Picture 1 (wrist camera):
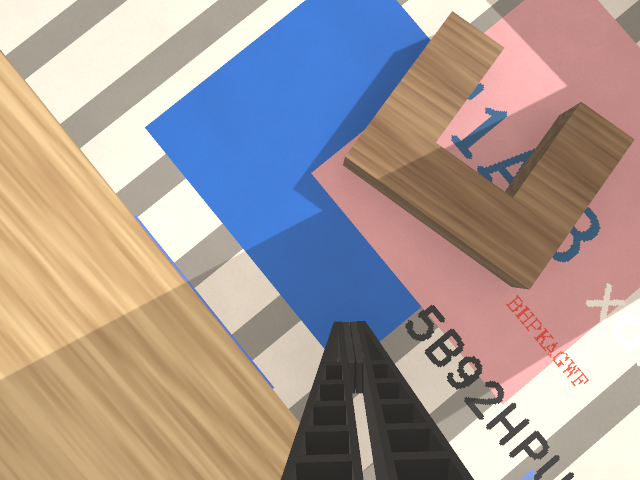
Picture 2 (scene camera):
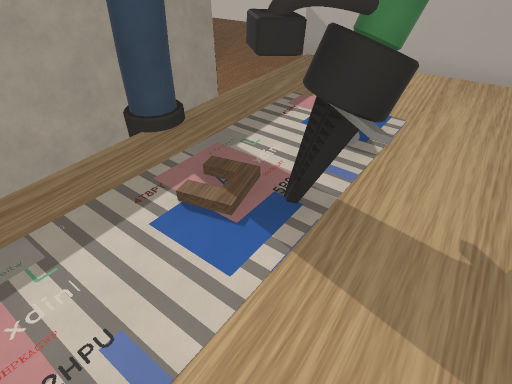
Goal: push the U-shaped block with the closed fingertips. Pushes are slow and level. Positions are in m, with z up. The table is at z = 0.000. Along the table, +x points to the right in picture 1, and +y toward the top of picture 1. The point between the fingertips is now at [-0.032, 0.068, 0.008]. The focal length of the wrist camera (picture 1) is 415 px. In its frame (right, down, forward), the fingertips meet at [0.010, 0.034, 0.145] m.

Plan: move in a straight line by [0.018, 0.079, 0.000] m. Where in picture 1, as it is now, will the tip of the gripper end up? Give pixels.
[398, 112]

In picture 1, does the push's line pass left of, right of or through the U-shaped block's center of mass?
Left of it

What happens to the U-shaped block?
It slides, and turns clockwise by about 30° (seen from above).
